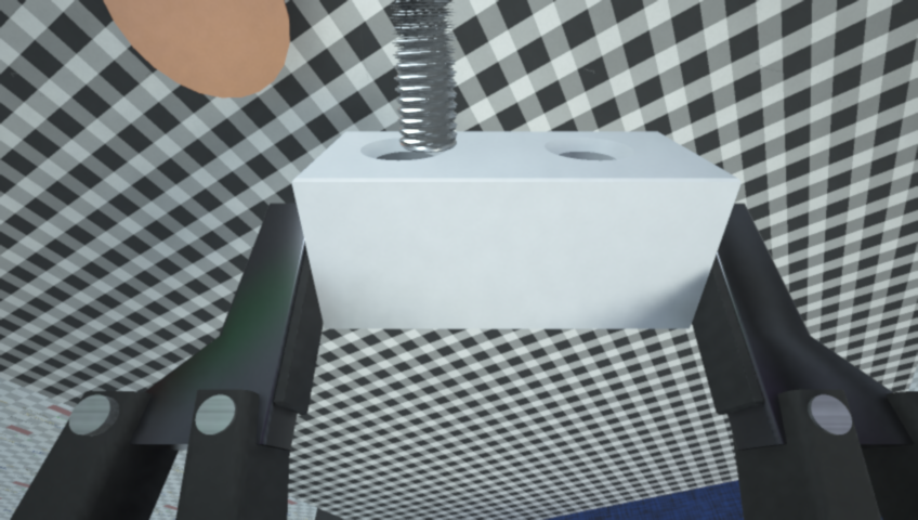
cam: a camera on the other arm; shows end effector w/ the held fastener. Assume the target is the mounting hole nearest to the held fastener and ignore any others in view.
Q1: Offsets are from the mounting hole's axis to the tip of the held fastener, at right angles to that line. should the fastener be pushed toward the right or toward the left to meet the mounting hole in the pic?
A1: toward the left
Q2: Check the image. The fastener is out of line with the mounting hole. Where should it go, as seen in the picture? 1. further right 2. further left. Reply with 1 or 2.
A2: 2
